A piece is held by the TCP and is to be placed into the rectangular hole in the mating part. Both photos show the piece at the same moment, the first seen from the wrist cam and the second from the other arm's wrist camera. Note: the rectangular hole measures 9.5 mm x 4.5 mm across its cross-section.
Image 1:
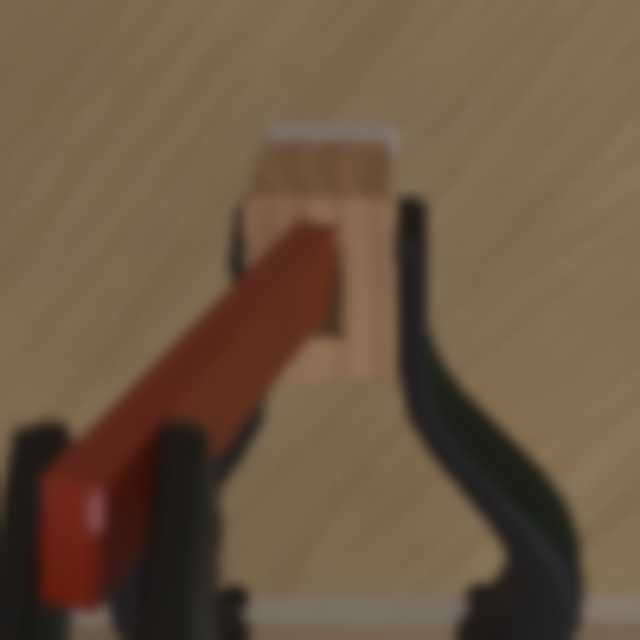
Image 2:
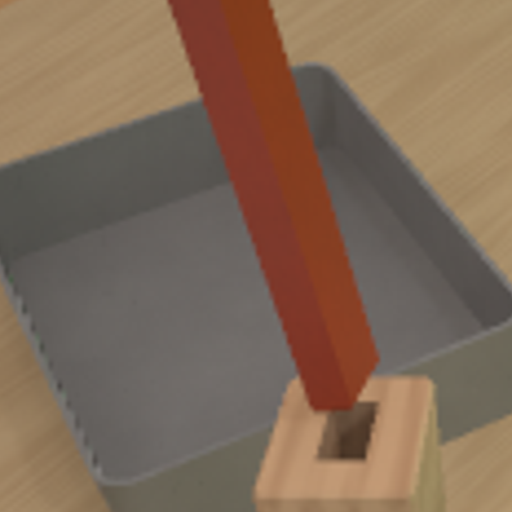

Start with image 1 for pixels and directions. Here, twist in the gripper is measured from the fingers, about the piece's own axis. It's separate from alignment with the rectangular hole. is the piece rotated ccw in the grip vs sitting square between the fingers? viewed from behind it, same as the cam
no
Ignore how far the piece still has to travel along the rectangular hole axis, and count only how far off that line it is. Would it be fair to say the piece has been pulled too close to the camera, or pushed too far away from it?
pulled
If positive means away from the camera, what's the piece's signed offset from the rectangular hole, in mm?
-4 mm
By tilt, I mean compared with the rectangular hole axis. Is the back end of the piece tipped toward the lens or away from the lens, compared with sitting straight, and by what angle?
Toward the lens, 3°
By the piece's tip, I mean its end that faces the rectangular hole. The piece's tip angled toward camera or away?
away
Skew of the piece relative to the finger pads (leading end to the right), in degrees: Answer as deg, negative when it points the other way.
10
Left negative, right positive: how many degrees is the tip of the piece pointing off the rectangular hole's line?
11°
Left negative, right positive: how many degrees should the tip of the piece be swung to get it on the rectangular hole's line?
-11°
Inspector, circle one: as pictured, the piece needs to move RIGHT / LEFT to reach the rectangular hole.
Right
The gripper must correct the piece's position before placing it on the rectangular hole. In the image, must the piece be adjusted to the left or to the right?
To the right
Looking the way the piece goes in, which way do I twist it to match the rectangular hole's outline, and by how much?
Counterclockwise, 7°
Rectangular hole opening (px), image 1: x=319, y=293
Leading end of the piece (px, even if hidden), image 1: x=314, y=265
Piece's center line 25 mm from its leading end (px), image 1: x=243, y=347
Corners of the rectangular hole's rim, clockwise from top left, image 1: x=294, y=247, x=341, y=247, x=344, y=338, x=298, y=338
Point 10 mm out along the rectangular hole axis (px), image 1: x=313, y=333
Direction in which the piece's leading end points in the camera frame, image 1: [0.16, -0.36, 0.92]
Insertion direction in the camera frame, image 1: [-0.01, -0.44, 0.90]
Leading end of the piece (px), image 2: x=348, y=390
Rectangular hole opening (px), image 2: x=347, y=431
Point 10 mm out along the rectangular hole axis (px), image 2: x=332, y=334
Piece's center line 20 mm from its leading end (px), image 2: x=278, y=178
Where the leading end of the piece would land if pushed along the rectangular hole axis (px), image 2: x=351, y=408
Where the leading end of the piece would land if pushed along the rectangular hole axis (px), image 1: x=315, y=258
